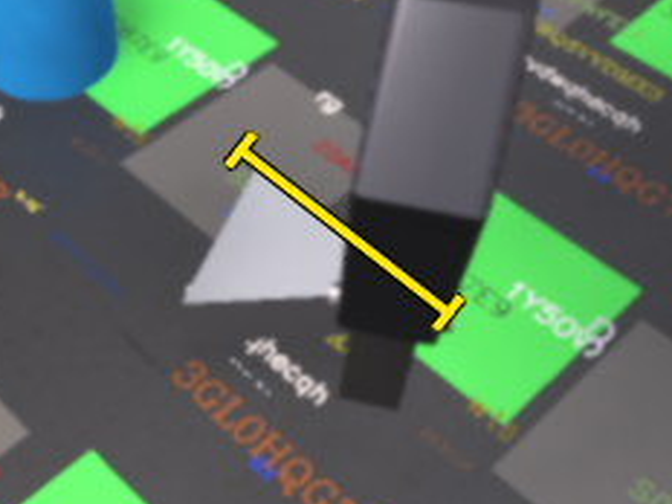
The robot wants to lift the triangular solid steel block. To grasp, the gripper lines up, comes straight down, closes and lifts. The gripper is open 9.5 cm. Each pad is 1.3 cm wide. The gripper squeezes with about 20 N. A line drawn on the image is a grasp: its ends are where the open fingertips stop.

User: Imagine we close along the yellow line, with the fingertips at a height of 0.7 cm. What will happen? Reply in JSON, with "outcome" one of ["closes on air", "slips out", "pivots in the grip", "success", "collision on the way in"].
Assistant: {"outcome": "closes on air"}
